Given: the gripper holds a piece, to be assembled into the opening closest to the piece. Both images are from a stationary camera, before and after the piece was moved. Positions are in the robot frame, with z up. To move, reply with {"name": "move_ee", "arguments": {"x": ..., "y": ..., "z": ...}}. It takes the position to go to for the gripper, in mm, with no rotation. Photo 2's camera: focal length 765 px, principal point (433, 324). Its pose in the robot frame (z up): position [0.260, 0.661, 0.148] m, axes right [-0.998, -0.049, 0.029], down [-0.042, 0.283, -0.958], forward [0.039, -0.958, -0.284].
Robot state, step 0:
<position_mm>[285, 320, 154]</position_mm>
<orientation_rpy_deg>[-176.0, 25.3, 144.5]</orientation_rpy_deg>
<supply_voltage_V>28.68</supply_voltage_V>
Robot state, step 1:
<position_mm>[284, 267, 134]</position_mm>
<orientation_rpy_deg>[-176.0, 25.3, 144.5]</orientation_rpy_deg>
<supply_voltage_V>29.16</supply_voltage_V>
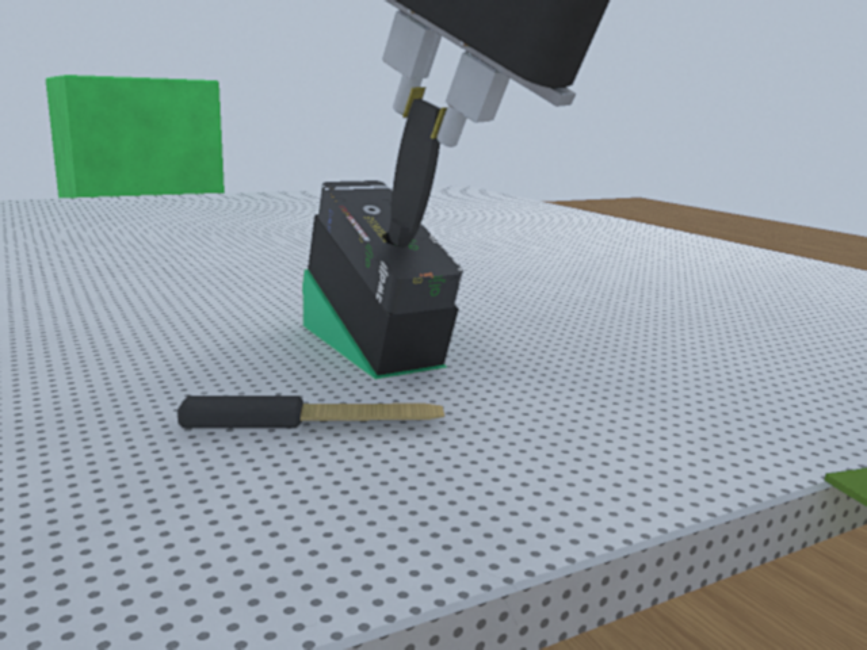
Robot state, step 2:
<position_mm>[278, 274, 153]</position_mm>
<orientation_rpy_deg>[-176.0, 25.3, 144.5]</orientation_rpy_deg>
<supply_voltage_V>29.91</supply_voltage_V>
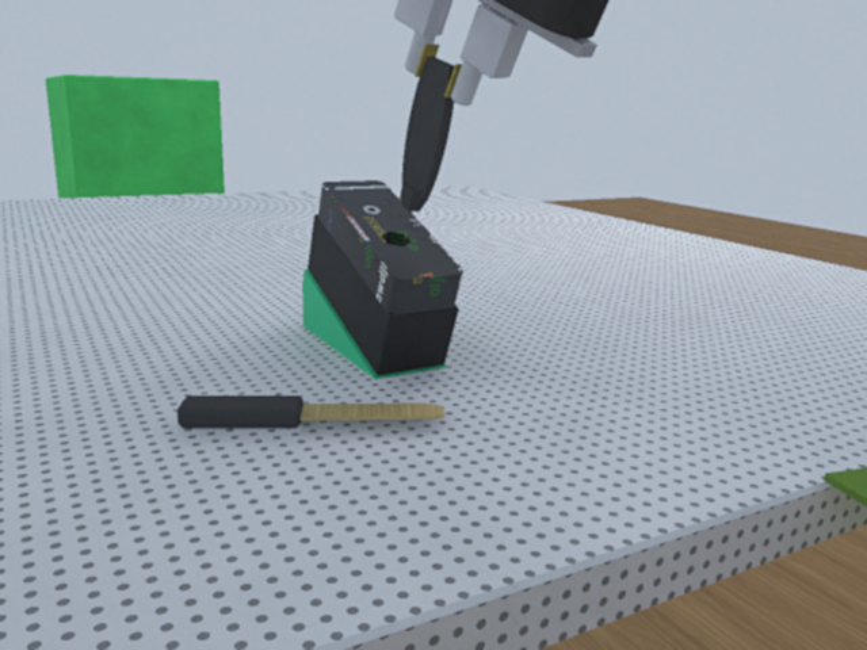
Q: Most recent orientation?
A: [-176.0, 25.3, 144.5]
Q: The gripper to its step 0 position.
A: {"name": "move_ee", "arguments": {"x": 285, "y": 320, "z": 154}}
